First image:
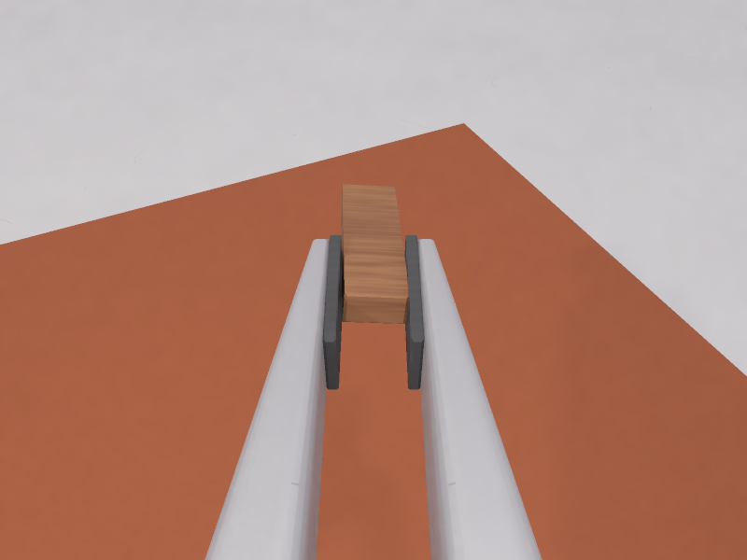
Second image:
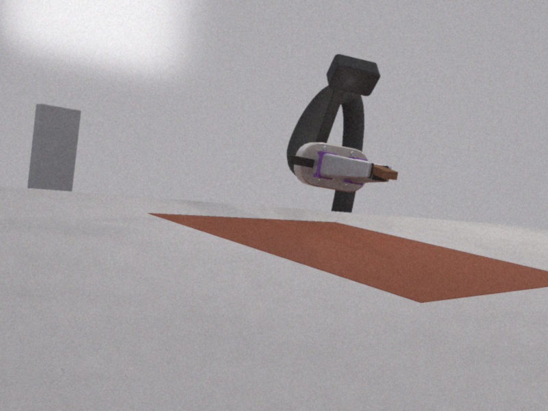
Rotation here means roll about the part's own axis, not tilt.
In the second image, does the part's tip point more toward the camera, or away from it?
Toward
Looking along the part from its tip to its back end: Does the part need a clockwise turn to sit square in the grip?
Yes
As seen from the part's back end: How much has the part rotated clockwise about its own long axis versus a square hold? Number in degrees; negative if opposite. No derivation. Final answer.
5
